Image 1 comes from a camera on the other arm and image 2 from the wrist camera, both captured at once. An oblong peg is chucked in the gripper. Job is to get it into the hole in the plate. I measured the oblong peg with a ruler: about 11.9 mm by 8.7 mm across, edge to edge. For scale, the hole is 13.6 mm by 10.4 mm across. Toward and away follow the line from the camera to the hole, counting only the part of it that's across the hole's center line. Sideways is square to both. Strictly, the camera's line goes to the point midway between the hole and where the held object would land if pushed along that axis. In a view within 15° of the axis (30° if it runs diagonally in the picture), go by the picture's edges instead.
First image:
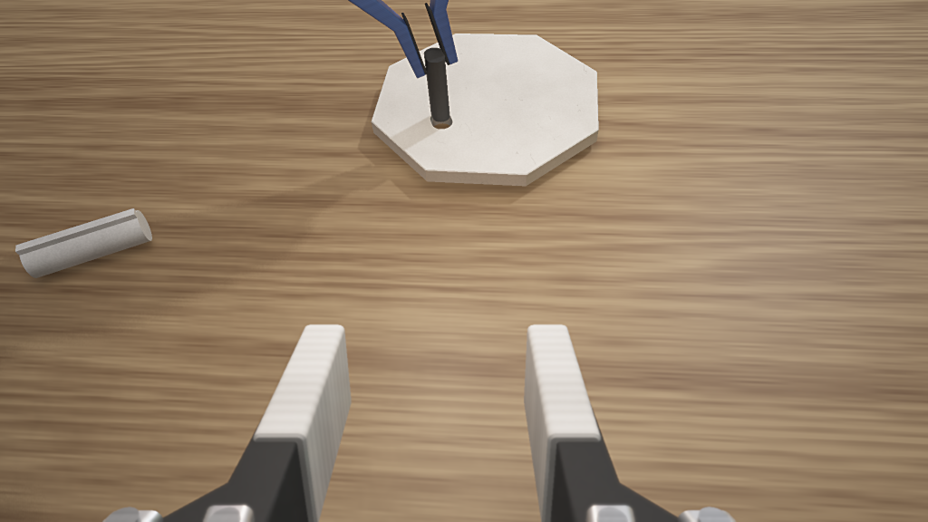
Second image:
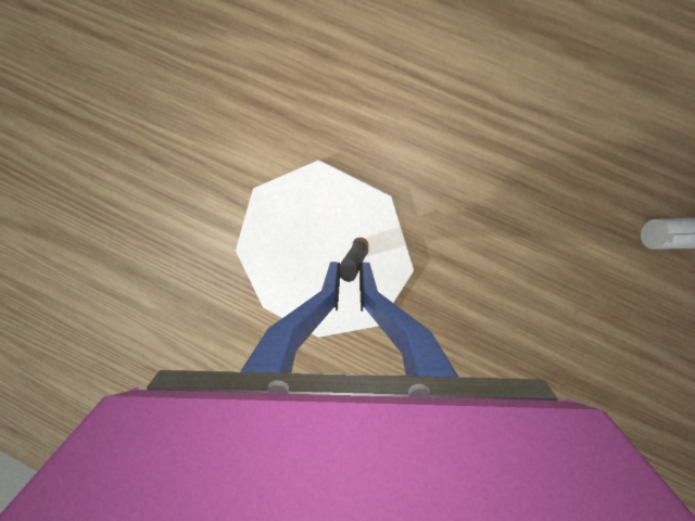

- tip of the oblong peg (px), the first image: (440, 114)
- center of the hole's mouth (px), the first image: (441, 120)
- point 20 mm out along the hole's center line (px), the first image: (437, 86)
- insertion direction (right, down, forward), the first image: [0.05, 0.61, 0.79]
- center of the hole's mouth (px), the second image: (360, 247)
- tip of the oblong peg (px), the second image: (359, 250)
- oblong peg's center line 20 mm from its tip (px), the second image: (353, 261)
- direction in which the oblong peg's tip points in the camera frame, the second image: [0.22, -0.33, 0.92]
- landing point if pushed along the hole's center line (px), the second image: (360, 249)
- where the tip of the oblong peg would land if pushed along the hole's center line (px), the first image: (440, 119)

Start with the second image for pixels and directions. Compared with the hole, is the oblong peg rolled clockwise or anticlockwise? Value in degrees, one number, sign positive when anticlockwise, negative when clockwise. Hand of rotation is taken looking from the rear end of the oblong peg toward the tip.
+0.8

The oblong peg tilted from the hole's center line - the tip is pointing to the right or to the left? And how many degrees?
0.0 degrees
